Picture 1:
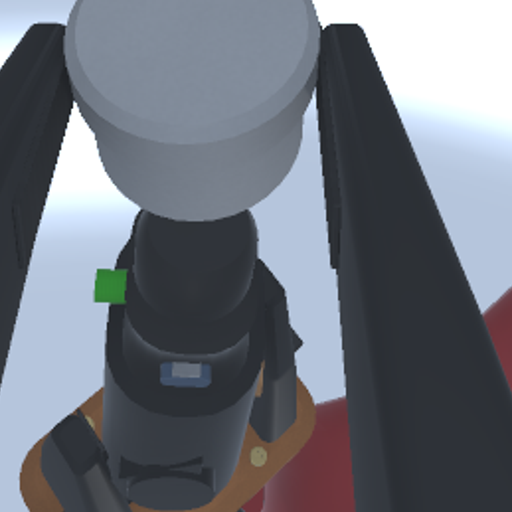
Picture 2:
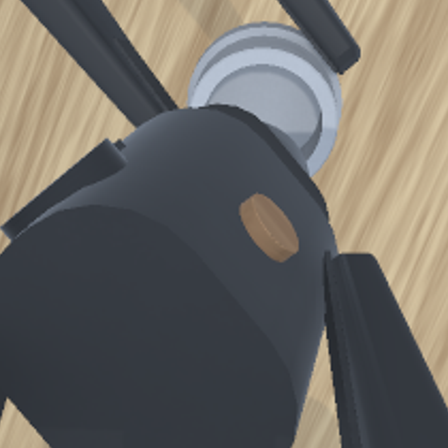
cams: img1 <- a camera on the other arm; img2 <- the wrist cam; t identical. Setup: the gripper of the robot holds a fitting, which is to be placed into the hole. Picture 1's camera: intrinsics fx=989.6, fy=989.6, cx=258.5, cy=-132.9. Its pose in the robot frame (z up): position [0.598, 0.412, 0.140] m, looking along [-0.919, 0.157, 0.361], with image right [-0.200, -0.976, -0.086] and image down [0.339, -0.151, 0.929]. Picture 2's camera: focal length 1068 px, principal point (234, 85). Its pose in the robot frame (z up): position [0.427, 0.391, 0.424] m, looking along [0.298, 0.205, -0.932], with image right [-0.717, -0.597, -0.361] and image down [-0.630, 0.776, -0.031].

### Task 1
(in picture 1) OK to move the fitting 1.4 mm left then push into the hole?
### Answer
Not yet. That move goes the wrong way. Swing the fitting's rear end 7° right and 5° away from the camera, pivoting on its leading end. Shift the fitting 1.4 mm right. Then push it straight in.
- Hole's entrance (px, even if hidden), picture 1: (199, 124)
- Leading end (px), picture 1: (199, 224)
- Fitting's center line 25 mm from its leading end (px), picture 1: (188, 300)
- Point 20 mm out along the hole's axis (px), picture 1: (205, 193)
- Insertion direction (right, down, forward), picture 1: [0.00, -0.72, -0.69]
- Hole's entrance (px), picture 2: (262, 122)
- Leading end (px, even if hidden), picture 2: (252, 172)
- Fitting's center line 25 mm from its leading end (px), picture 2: (221, 223)
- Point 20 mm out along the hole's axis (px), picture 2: (260, 151)
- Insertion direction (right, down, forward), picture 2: [0.05, -0.22, 0.97]
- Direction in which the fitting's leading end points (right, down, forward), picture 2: [0.20, -0.22, 0.96]
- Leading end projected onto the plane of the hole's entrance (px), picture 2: (257, 126)
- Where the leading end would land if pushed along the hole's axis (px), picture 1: (190, 125)
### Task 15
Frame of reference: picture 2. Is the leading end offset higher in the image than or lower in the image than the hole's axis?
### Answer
Lower
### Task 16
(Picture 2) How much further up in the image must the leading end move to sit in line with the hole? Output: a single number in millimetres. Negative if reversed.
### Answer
0.8
